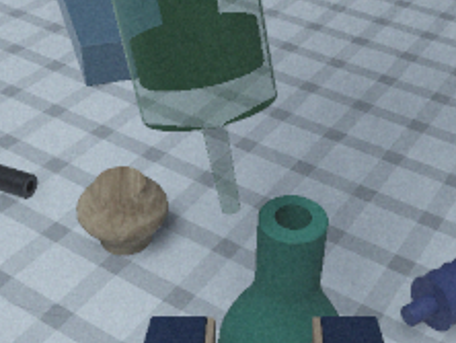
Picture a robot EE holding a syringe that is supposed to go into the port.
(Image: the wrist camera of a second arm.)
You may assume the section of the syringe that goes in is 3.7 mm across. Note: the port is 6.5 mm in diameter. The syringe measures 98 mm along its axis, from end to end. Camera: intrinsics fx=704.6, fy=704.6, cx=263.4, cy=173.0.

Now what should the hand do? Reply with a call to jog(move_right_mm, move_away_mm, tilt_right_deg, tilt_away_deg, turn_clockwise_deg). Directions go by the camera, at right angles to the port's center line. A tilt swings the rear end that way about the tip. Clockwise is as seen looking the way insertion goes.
jog(10.2, 8.0, 12, -15, 0)
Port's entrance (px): (293, 216)
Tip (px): (231, 209)
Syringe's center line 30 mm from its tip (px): (191, 20)
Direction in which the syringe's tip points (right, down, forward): [0.17, 0.90, 0.40]
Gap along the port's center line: 8.1 mm
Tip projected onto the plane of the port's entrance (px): (231, 246)
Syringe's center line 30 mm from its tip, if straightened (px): (233, 37)
